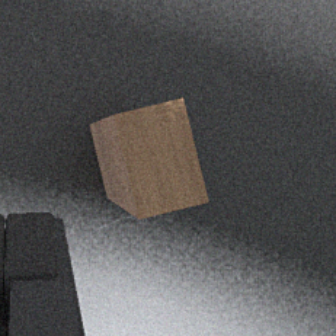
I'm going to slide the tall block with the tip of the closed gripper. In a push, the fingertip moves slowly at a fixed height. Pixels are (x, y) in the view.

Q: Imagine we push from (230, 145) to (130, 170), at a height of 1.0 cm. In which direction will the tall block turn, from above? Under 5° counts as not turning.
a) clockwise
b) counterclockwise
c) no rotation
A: a
